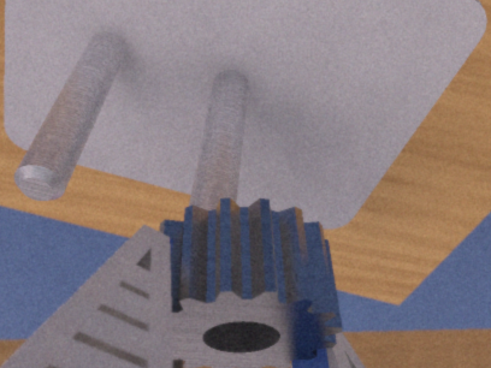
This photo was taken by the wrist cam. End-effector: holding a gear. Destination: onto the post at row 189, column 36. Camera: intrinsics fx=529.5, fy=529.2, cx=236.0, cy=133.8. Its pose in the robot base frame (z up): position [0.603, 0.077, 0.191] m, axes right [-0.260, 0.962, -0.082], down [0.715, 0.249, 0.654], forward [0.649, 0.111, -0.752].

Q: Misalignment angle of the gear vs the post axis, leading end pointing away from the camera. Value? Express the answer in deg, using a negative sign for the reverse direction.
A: -3.8

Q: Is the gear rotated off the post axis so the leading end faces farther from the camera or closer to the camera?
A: closer

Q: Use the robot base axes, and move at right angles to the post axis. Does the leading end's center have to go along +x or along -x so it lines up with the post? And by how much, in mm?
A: 9 mm +x

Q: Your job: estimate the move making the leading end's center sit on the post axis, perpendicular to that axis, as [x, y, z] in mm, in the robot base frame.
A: [8.6, -39.8, 0.0]

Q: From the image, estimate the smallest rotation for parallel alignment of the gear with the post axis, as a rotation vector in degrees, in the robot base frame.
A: [7, -4, 0]

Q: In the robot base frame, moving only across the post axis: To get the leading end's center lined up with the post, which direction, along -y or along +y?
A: -y

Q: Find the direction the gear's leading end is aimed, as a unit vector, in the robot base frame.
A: [-0.07, -0.12, -0.99]

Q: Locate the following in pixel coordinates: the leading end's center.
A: (239, 250)

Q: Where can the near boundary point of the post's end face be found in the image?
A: (37, 178)

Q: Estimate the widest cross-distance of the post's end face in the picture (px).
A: 35

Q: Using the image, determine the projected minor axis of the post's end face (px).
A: 21

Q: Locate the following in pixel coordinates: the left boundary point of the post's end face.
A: (19, 185)

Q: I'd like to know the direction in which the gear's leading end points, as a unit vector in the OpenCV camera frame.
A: [-0.02, -0.73, 0.68]

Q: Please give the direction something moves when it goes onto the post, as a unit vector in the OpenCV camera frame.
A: [0.08, -0.65, 0.75]

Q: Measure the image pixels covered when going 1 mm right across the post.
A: 5.3

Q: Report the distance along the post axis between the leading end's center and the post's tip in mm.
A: 10 mm

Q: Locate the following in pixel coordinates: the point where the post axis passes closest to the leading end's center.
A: (17, 228)

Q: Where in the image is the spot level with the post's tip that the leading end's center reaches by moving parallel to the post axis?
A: (242, 209)
